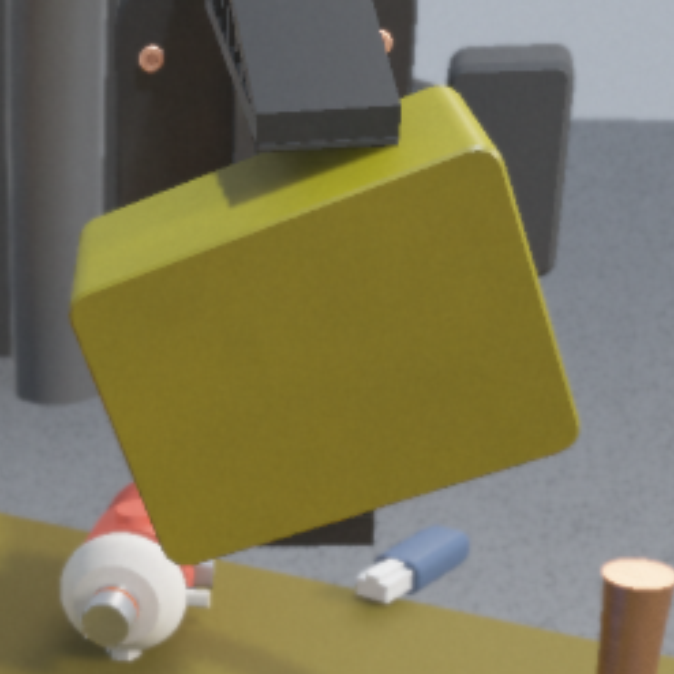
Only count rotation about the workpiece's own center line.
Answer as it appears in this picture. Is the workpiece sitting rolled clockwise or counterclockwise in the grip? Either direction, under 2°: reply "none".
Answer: counterclockwise

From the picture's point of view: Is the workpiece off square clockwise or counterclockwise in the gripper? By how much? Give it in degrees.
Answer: 20° counterclockwise

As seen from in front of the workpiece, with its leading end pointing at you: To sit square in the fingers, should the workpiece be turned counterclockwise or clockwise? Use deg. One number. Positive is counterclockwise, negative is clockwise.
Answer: -20

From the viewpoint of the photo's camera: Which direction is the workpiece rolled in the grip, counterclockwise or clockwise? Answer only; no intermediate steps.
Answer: counterclockwise

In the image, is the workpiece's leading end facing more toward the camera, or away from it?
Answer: toward
